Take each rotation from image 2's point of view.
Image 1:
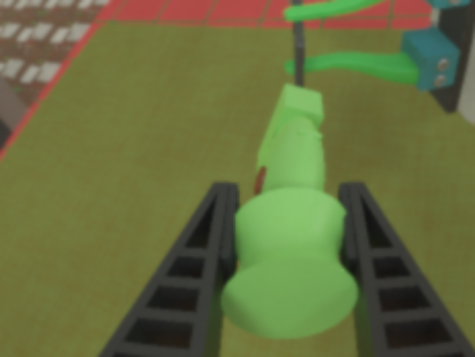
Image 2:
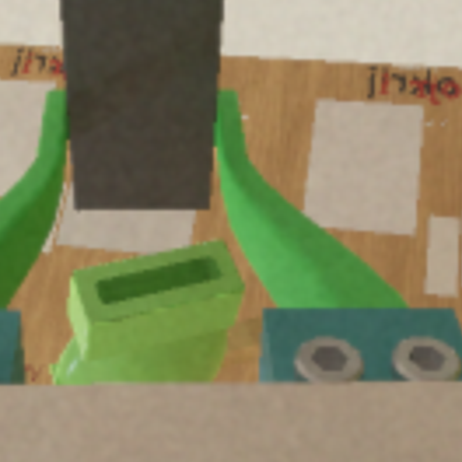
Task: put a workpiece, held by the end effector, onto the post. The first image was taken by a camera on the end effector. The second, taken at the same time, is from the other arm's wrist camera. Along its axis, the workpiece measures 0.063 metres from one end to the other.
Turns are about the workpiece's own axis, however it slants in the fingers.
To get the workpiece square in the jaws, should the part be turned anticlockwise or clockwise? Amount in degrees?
clockwise, 18.3 degrees

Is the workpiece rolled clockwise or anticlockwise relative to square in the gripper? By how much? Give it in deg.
anticlockwise, 18.3 degrees

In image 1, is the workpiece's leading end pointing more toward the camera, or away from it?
away
